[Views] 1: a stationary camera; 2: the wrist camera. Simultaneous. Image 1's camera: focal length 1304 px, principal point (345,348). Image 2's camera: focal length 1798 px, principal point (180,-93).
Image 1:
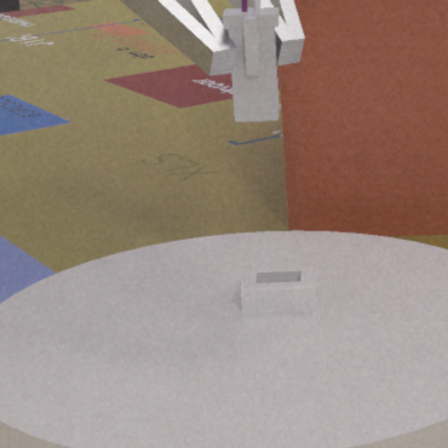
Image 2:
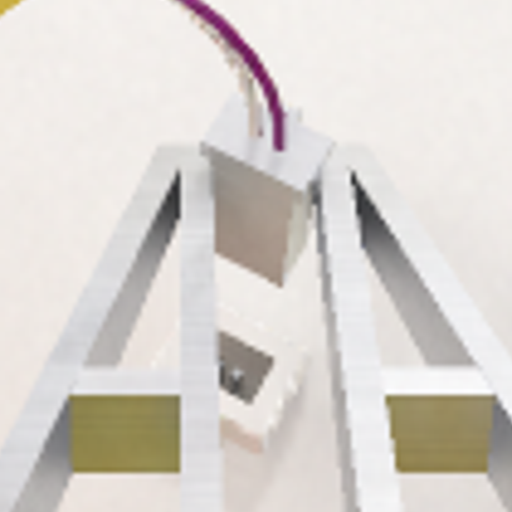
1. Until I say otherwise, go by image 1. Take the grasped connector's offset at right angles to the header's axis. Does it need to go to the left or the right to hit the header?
right
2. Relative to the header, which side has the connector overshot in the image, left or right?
Left
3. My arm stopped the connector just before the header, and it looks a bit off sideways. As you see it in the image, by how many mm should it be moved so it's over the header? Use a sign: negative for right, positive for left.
-1.8 mm
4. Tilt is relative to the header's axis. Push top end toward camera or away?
away
